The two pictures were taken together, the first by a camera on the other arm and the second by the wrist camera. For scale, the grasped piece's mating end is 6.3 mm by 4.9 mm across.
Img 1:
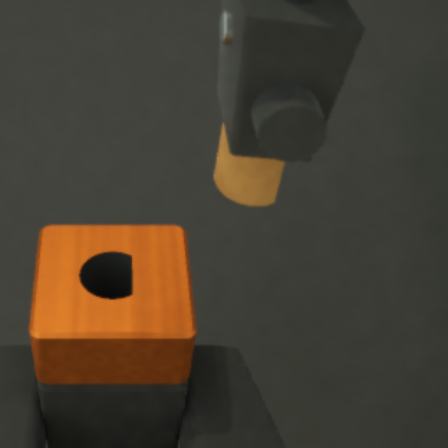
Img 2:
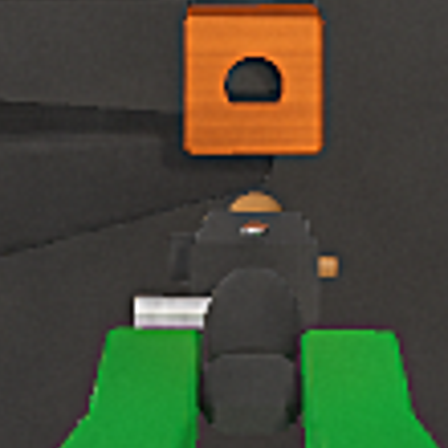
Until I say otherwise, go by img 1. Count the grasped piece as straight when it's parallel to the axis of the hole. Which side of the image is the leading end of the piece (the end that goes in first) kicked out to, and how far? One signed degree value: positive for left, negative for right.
2°

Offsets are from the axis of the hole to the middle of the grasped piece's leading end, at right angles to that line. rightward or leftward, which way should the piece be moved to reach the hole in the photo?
leftward

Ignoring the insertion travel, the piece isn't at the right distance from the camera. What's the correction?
Bring it closer to the camera.
